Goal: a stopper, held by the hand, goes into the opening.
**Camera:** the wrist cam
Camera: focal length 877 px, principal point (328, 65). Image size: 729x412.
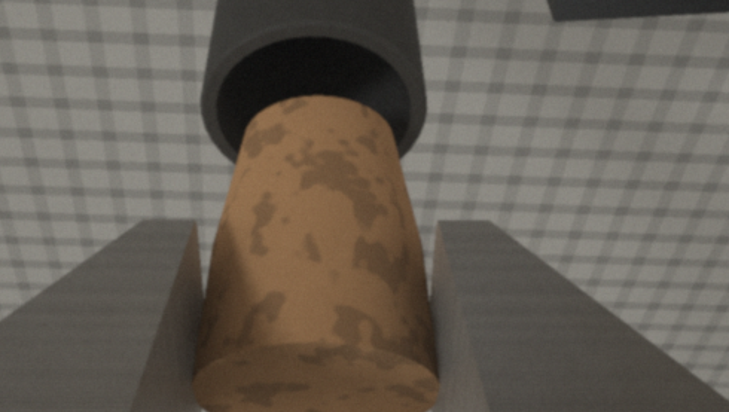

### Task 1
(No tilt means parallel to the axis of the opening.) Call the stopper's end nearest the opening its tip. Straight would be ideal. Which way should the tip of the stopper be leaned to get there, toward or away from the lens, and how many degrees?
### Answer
Away from the lens, 10°
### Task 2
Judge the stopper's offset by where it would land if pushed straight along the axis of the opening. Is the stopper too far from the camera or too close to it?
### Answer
Too far from the camera, by 2.2 mm.
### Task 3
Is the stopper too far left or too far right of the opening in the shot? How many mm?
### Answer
Right, 0.6 mm
